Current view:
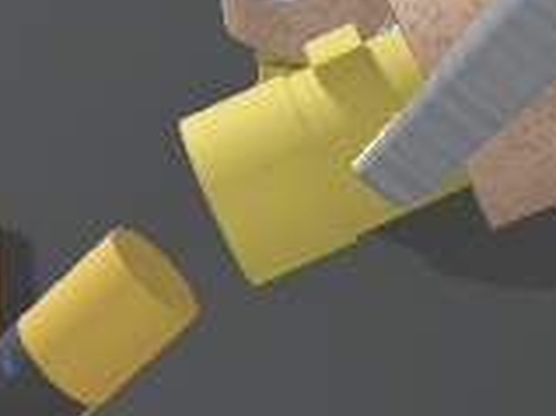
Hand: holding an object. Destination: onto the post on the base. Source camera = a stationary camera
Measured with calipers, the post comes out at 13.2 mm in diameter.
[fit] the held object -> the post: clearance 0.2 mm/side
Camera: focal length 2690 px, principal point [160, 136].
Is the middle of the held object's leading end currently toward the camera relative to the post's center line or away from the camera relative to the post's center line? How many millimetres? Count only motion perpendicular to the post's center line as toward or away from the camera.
Toward, 1.9 mm
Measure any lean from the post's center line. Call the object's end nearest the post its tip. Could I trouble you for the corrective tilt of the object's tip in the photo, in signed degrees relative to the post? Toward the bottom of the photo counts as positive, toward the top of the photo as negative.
+18.7°
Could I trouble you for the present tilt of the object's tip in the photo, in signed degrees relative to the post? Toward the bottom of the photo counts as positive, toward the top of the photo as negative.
-18.7°
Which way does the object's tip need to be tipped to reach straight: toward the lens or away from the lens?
Away from the lens, by 11.7°.
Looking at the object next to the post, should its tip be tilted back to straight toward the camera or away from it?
Its tip should be tilted back away from the camera.
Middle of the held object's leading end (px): [216, 204]
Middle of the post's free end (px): [155, 272]
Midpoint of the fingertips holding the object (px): [378, 133]
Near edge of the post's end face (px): [141, 285]
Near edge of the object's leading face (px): [213, 214]
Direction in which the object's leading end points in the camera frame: [-0.91, 0.41, 0.08]
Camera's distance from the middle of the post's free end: 29.8 cm
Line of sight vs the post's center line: 72.1 degrees
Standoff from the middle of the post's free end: 11.1 mm
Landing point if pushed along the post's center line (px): [145, 270]
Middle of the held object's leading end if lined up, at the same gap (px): [225, 207]
